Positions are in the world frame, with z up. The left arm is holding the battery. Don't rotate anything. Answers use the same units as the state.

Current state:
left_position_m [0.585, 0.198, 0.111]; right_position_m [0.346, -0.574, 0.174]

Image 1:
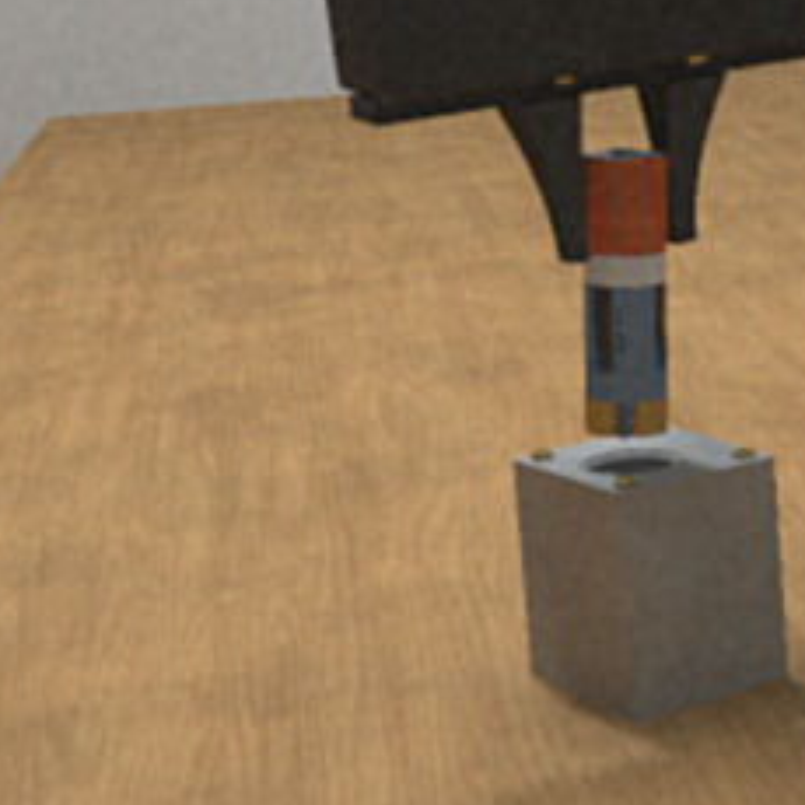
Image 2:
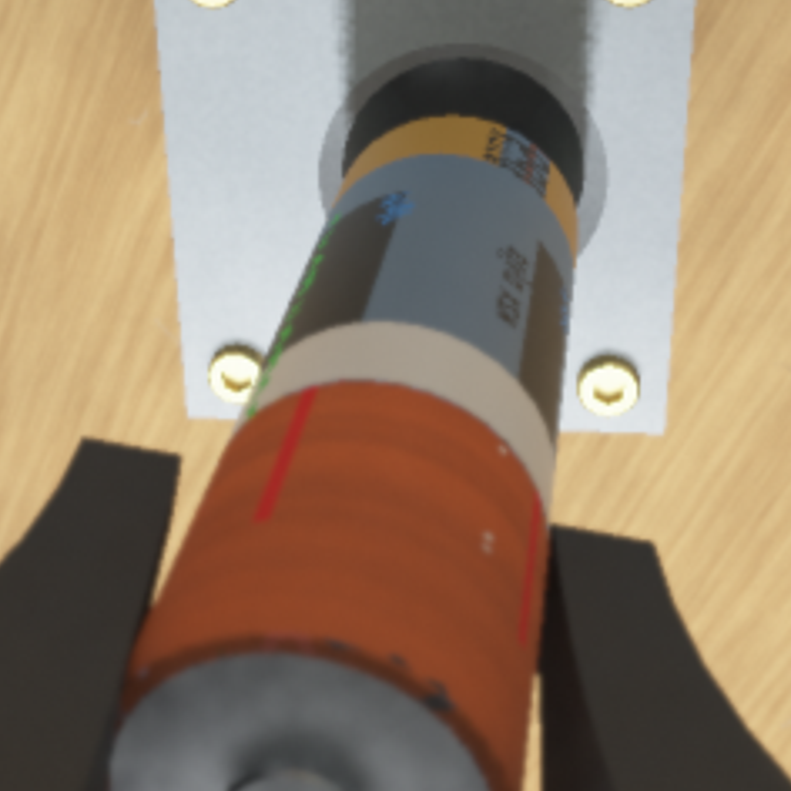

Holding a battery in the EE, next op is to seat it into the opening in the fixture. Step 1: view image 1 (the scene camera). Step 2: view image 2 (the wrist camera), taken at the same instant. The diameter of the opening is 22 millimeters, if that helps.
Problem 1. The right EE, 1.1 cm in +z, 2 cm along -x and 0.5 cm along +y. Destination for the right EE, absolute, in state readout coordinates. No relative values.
[0.326, -0.569, 0.185]
